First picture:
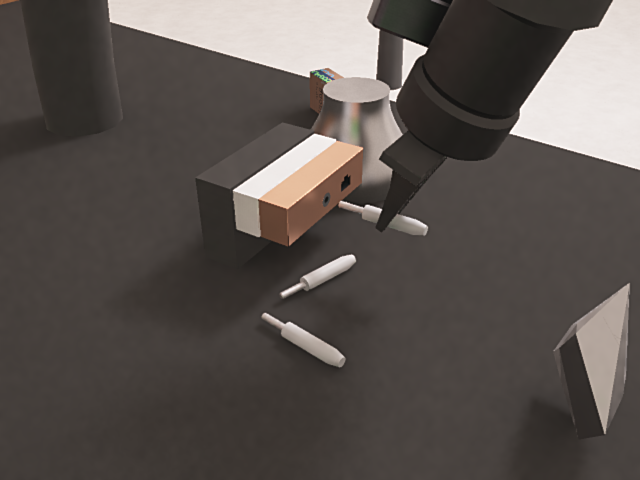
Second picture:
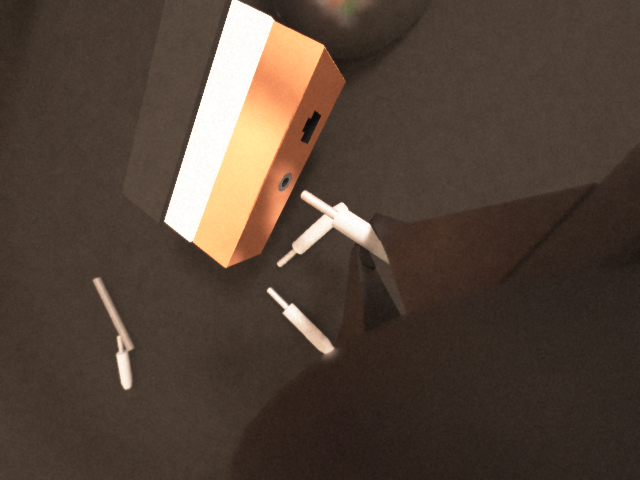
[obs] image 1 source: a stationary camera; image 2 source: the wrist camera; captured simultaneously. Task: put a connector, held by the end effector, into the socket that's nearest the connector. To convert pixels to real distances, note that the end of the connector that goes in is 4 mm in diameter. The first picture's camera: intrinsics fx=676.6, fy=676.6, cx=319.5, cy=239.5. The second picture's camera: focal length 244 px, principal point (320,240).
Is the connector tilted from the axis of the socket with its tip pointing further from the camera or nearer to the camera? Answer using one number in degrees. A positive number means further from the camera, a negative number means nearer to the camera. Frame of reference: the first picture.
0.0

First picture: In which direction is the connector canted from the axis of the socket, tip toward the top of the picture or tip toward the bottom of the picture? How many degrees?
0.0°
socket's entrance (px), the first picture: (326,199)
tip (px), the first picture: (339,203)
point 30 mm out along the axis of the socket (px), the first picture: (369,213)
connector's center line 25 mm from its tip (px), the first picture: (375,215)
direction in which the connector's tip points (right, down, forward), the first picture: [-0.85, -0.29, 0.44]
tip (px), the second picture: (302,193)
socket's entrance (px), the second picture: (285,182)
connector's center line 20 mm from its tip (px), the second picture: (341,219)
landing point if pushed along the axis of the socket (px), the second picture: (285,182)
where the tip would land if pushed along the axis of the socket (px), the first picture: (326,199)
